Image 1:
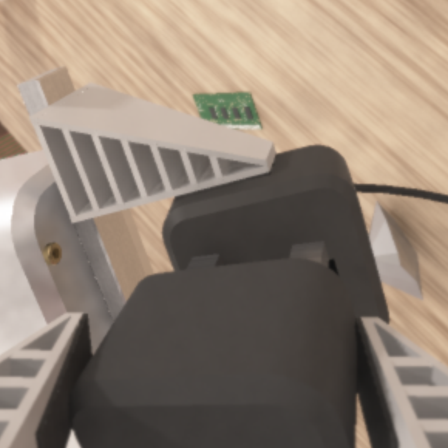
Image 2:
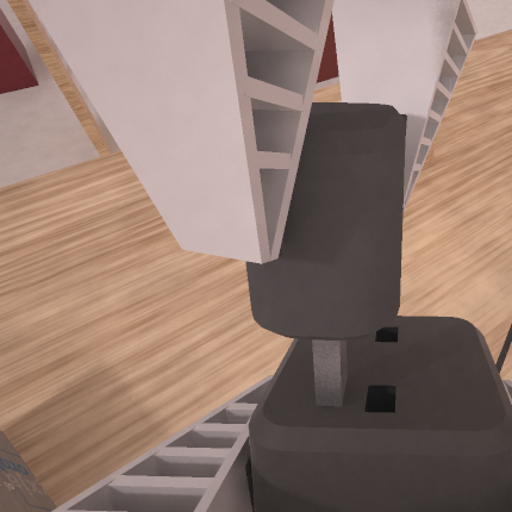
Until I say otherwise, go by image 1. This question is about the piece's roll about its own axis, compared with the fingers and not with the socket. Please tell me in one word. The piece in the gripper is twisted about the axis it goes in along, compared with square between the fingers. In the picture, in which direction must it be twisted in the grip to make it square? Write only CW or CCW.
CW
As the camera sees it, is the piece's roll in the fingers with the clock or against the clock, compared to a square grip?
against the clock
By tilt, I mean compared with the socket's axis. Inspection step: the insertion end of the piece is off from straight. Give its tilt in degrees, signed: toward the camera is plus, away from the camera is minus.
4°
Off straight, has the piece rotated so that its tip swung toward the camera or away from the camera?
Toward the camera
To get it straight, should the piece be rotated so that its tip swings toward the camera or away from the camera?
Away from the camera
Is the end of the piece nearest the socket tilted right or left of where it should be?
right
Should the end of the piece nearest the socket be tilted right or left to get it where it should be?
left
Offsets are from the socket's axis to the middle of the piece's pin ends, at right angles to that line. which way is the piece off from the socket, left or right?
left
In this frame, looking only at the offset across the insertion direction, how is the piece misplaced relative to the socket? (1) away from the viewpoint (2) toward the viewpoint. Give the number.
2
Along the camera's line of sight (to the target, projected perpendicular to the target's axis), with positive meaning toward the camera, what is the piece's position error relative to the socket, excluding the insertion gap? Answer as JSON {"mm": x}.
{"mm": 8}
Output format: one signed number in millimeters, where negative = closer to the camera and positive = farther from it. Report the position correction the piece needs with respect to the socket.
8
